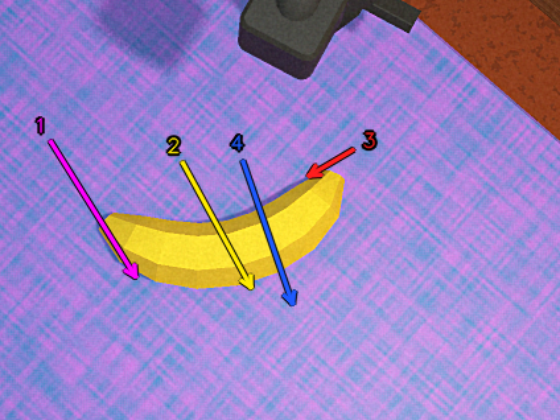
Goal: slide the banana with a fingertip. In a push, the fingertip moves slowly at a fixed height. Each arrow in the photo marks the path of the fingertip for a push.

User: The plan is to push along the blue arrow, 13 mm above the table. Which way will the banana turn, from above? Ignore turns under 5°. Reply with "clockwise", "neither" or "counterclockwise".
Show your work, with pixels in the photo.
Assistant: The push goes from [243, 161] to [292, 303].
In the photo, it goes mostly down.
The center of mass is at [229, 239].
The push's line passes right of the center of mass.
Pushing down, right of the center of mass, turns it clockwise.
Answer: clockwise
